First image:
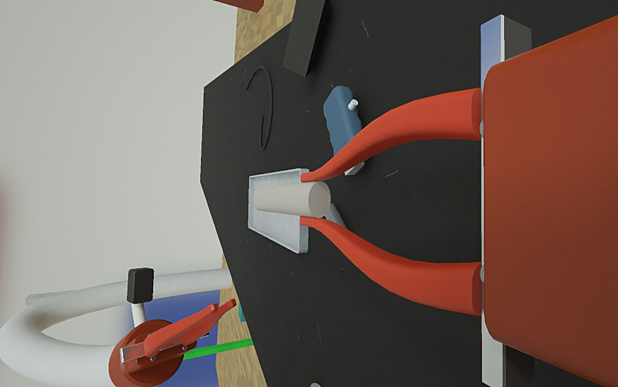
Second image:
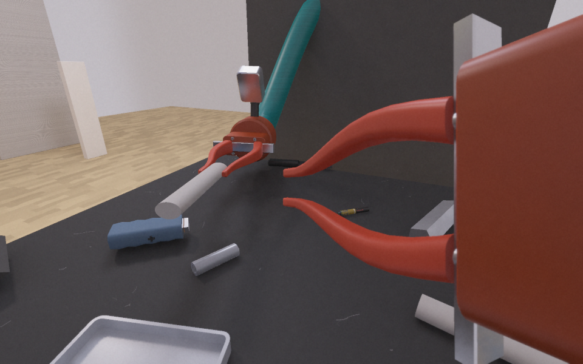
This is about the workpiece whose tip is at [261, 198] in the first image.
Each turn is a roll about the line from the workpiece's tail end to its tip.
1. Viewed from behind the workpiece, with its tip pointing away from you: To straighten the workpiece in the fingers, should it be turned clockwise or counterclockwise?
Counterclockwise
